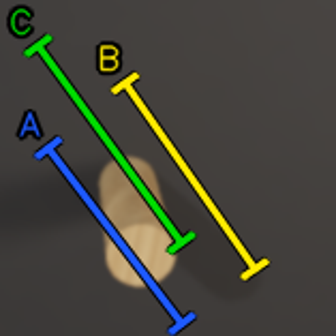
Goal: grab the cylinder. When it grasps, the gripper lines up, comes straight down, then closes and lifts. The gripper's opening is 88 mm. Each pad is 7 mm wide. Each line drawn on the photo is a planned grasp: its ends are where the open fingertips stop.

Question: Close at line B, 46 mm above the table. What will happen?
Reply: The fingers miss it, and close on air.
